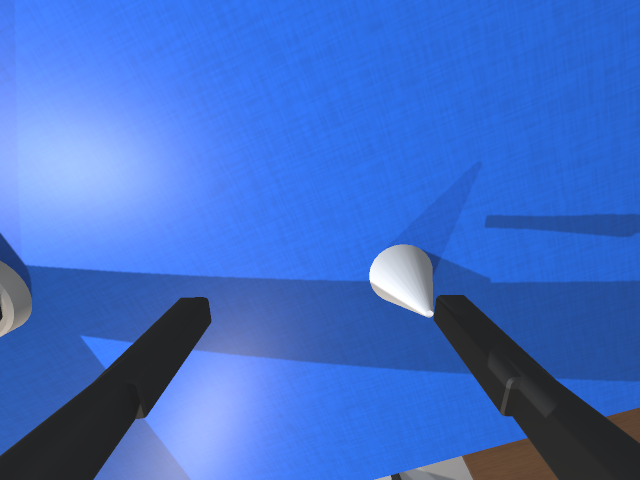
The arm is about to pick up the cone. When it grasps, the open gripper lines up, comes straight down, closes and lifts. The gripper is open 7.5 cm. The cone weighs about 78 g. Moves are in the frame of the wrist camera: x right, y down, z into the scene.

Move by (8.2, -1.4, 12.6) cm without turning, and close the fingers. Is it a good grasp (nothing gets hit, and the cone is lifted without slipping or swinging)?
No.
